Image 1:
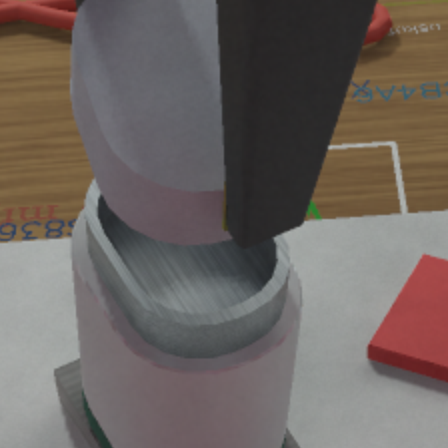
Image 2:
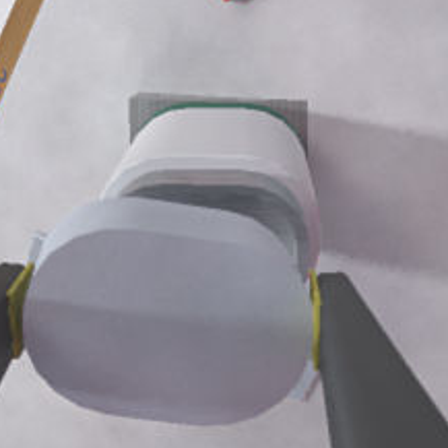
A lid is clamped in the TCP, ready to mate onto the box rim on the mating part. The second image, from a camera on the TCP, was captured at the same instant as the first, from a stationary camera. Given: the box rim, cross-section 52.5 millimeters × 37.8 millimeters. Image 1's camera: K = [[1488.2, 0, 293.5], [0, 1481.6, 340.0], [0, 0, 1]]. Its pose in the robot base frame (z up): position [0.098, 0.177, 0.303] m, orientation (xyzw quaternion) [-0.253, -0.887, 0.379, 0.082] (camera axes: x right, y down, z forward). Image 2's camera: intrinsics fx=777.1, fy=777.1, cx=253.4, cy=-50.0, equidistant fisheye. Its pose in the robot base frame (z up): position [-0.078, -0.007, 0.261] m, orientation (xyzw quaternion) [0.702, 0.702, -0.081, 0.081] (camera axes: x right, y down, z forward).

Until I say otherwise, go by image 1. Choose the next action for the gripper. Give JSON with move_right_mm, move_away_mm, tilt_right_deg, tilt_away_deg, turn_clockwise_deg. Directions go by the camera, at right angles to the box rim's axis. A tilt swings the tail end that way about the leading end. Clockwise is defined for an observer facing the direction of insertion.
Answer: {"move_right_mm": 1.6, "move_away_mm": -6.4, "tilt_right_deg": -4, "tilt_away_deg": 6, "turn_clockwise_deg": -11}
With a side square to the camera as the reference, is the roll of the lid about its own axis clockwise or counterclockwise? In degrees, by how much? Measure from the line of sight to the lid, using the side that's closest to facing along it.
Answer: Counterclockwise, 23.8 degrees
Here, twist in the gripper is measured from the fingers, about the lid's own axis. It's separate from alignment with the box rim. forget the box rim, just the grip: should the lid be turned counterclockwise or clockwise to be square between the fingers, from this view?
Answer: counterclockwise
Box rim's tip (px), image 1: (186, 230)
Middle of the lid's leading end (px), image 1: (180, 132)
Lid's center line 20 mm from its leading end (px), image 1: (189, 74)
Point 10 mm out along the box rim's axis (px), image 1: (187, 202)
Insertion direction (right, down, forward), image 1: [-0.07, 0.56, 0.83]
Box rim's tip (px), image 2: (203, 255)
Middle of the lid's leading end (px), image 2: (166, 292)
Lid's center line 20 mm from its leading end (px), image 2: (169, 333)
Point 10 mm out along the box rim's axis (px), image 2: (200, 271)
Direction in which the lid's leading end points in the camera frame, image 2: [-0.13, 0.01, 0.99]
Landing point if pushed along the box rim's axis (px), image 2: (177, 249)
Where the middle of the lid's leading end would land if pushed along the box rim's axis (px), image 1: (179, 208)
